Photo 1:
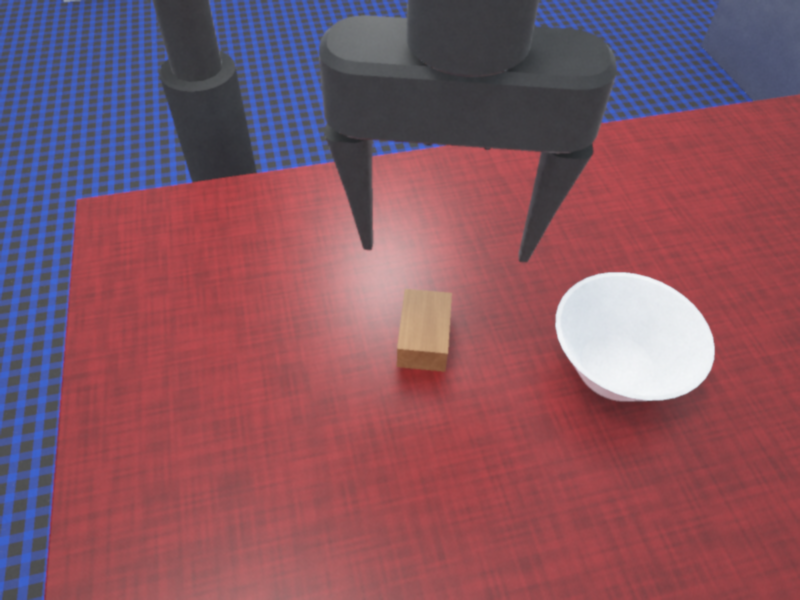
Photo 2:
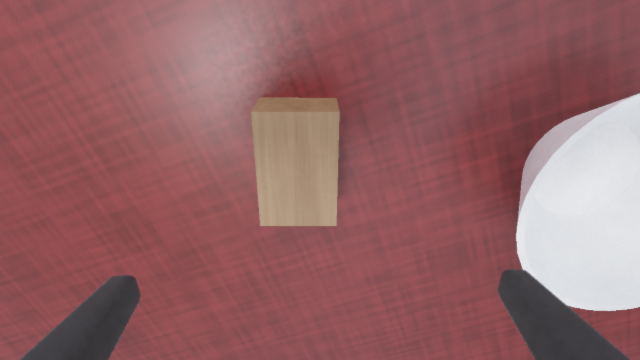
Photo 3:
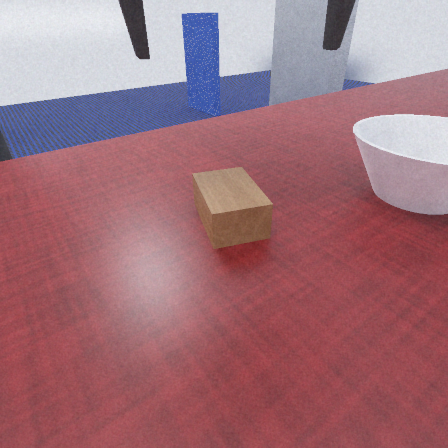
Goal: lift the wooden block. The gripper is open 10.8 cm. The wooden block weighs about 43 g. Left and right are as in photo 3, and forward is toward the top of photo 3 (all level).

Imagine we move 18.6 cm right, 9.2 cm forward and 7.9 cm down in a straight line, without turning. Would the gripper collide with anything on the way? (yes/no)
yes
